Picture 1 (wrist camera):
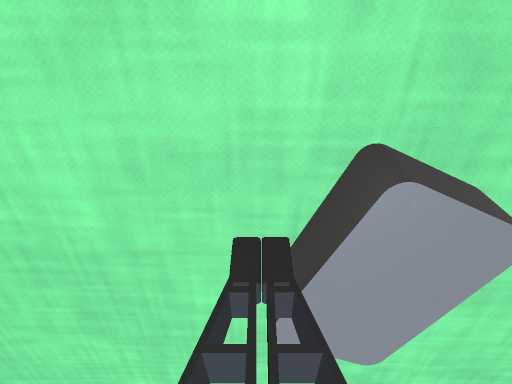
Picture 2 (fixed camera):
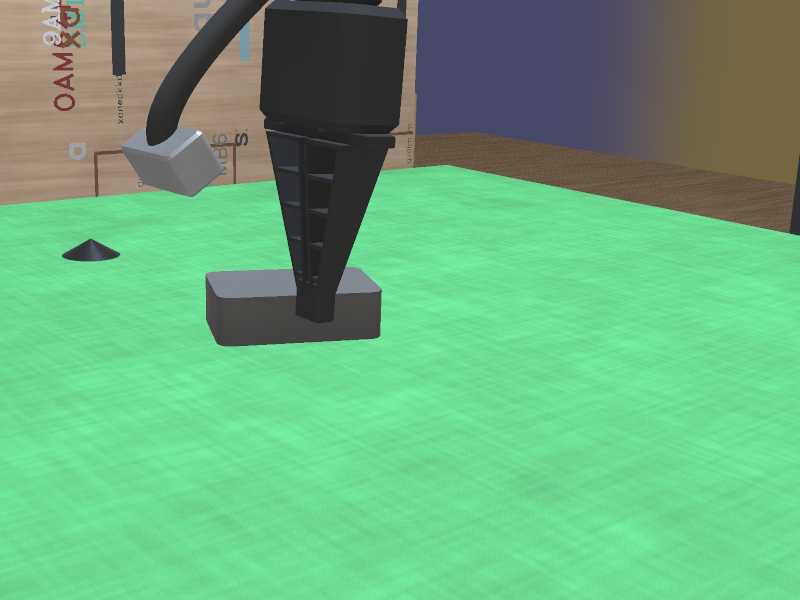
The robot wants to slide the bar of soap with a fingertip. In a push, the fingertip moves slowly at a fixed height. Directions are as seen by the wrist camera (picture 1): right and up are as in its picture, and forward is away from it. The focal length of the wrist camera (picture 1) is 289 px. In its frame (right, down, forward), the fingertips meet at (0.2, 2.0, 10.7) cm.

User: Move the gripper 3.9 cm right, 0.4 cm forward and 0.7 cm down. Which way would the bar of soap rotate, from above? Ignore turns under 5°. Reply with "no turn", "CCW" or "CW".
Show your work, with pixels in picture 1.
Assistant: The push goes from (261, 247) to (362, 262).
In picture 1, it goes mostly right.
The center of mass is at (371, 269). Projected to the push's height, it's at (376, 282).
The push's line passes above the center of mass.
Pushing right, above the center of mass, turns it clockwise.
Answer: CW

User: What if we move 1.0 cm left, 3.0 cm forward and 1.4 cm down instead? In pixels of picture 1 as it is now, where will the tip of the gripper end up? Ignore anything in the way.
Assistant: (238, 265)
